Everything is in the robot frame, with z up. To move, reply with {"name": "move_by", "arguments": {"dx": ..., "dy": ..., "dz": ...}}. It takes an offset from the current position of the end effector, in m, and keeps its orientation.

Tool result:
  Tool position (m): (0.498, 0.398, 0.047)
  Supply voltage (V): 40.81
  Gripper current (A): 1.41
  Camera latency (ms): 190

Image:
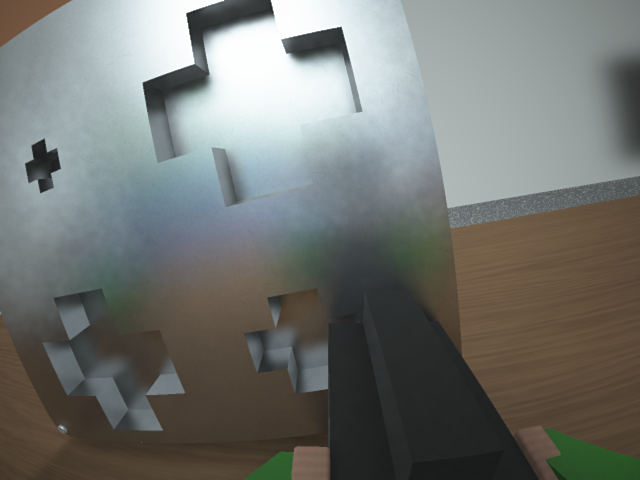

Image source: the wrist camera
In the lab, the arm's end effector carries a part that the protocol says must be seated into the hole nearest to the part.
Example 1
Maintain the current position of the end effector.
{"name": "move_by", "arguments": {"dx": 0.000, "dy": 0.000, "dz": 0.000}}

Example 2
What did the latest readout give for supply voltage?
40.81 V
